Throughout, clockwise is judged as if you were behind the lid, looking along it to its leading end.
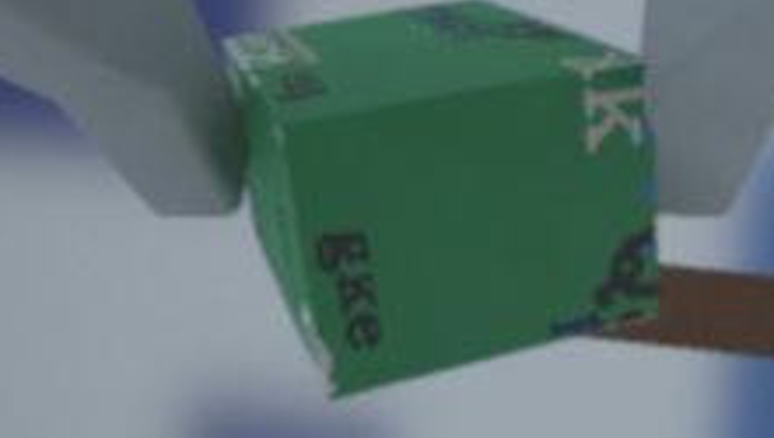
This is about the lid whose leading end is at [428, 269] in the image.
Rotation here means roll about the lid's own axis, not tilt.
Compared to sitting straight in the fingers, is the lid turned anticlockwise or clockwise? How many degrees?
24° anticlockwise
